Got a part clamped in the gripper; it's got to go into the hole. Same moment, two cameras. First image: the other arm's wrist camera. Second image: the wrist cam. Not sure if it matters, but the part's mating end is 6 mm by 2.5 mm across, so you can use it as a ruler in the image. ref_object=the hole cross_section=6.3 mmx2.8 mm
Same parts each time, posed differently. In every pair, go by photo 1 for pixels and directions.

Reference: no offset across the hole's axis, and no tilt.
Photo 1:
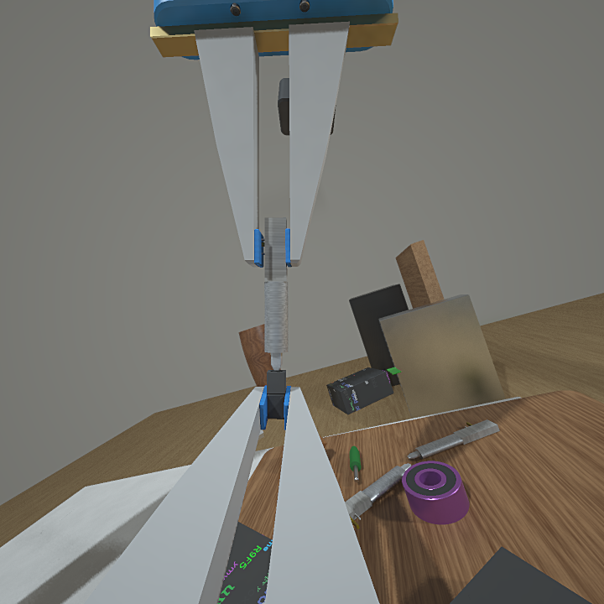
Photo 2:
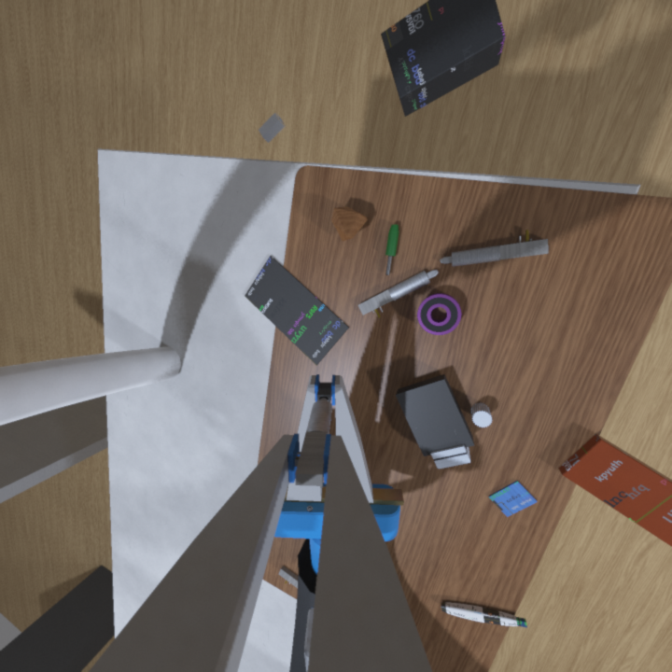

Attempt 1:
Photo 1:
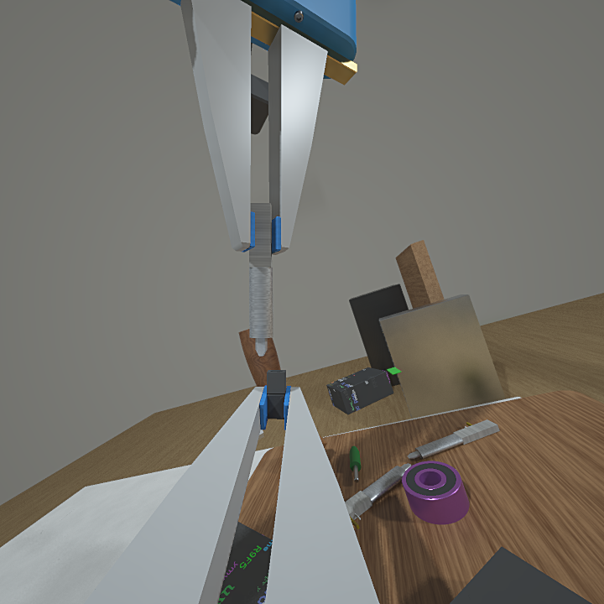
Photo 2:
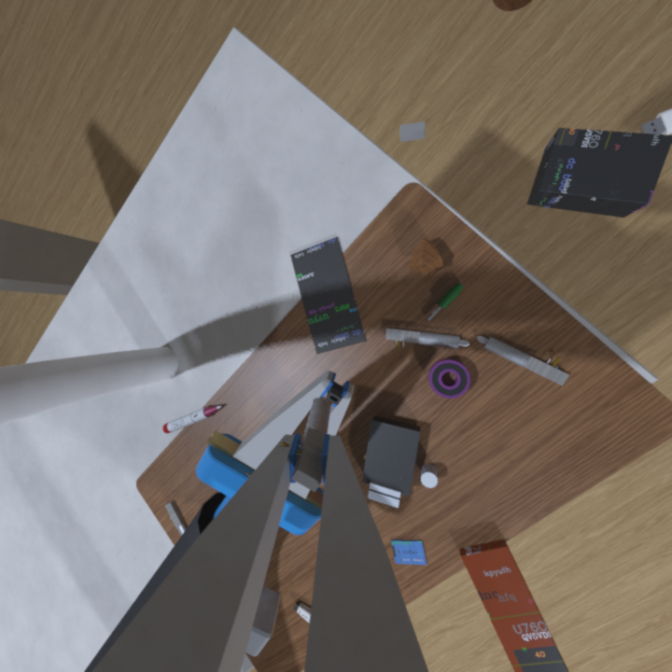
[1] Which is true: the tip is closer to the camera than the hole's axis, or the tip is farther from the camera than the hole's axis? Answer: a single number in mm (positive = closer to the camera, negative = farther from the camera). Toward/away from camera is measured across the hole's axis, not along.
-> -1
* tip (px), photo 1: [261, 355]
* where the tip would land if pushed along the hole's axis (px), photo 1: [261, 371]
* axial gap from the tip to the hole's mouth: 8 mm

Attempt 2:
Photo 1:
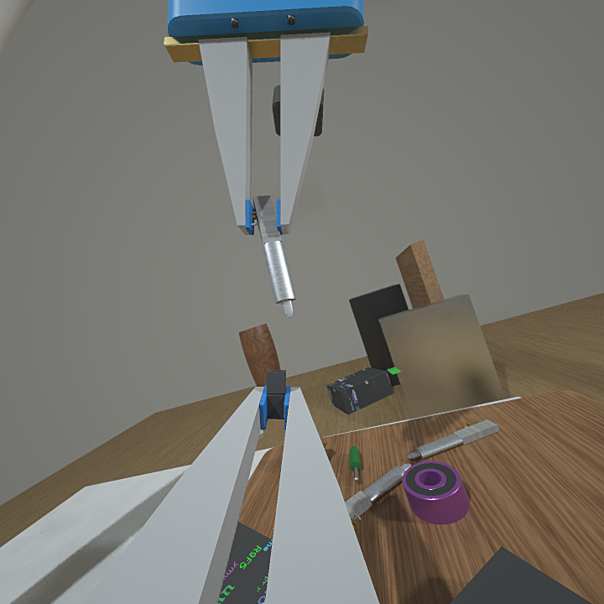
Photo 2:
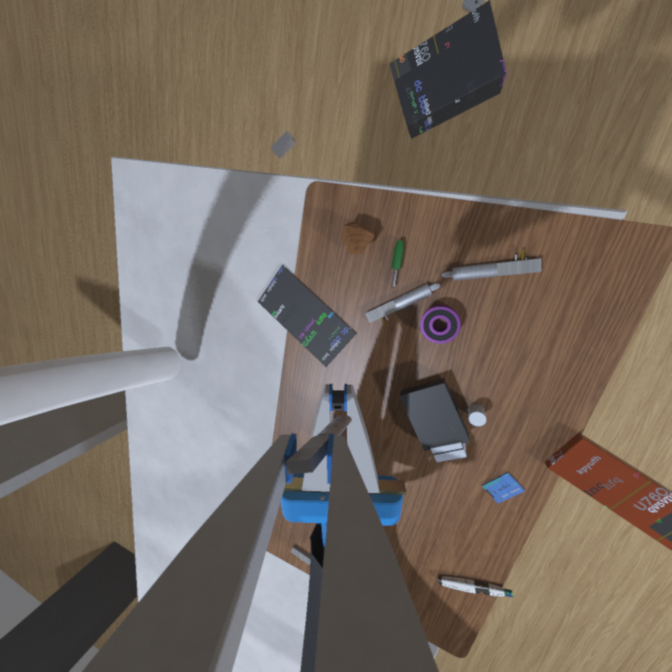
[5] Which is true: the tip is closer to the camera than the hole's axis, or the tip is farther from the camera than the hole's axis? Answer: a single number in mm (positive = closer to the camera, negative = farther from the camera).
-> -8
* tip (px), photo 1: [289, 317]
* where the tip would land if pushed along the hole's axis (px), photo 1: [290, 367]
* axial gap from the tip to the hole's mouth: 28 mm

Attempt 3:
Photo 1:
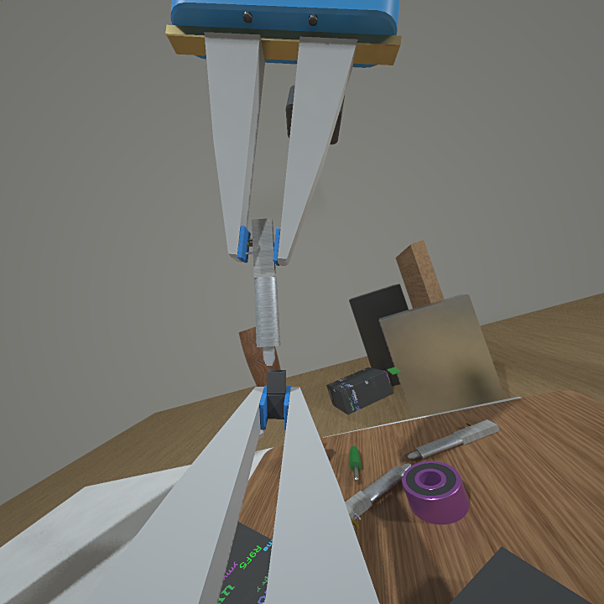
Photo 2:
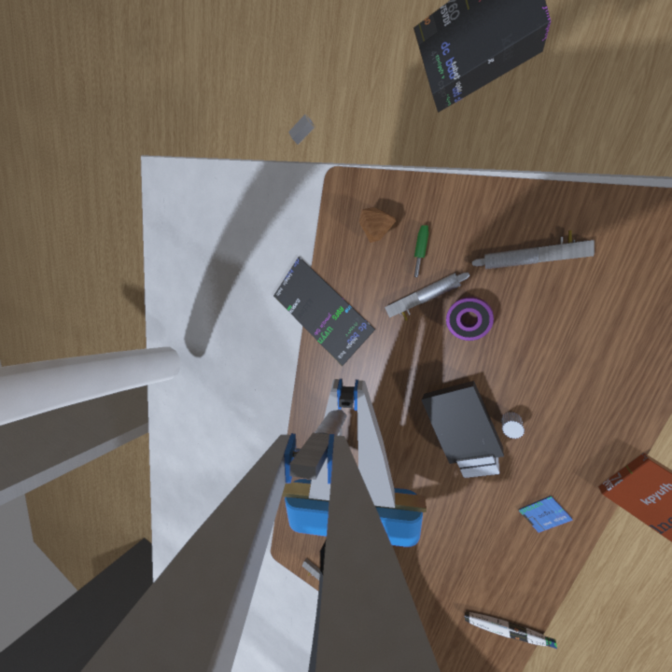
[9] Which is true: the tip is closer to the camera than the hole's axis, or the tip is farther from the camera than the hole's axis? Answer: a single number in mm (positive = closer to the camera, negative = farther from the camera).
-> 3
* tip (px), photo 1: [269, 365]
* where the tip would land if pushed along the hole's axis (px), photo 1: [269, 372]
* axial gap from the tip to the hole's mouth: 4 mm

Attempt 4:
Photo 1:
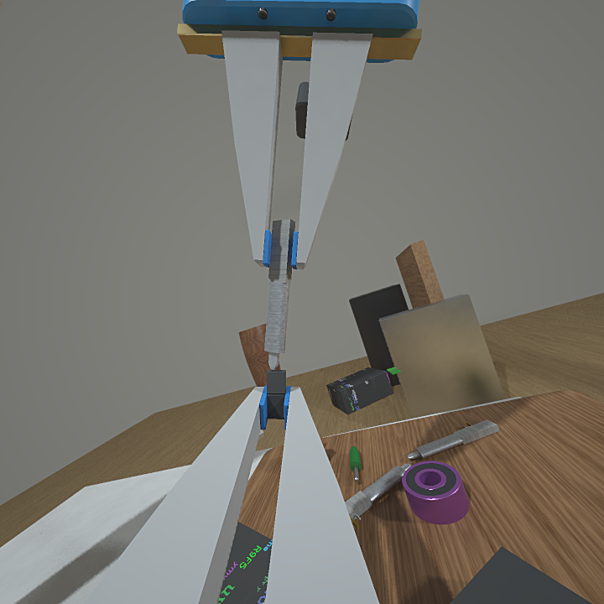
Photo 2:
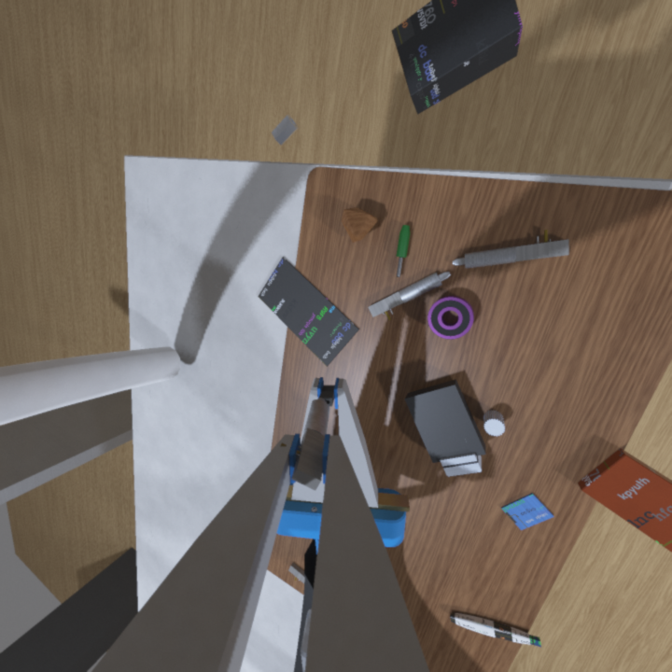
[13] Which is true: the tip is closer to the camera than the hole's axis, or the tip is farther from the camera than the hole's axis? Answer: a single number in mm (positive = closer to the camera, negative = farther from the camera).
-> -2
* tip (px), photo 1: [273, 369]
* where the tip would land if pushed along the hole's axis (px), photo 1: [273, 370]
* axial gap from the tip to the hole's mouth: 0 mm

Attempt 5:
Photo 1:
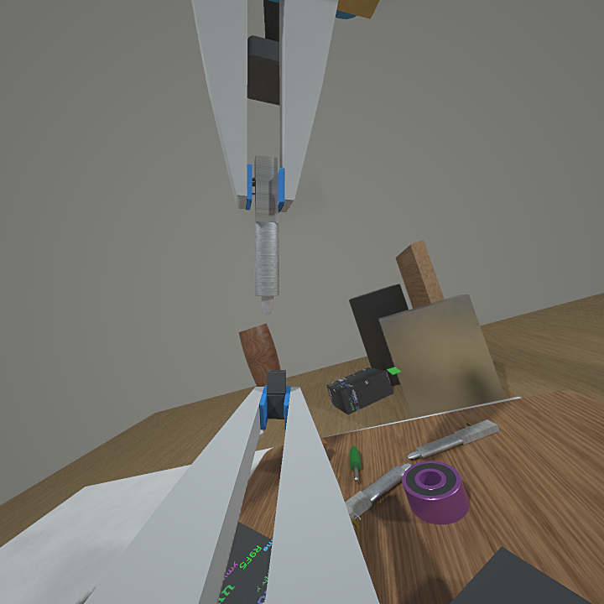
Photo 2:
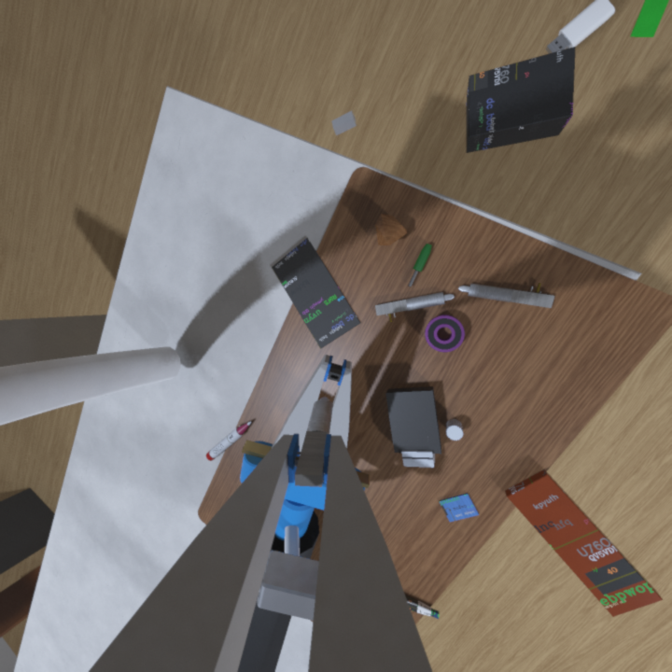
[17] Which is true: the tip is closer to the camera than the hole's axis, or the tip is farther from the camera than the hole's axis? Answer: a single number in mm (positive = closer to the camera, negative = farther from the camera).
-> 4
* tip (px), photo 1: [267, 314]
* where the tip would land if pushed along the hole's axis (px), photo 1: [267, 373]
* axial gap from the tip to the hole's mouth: 29 mm
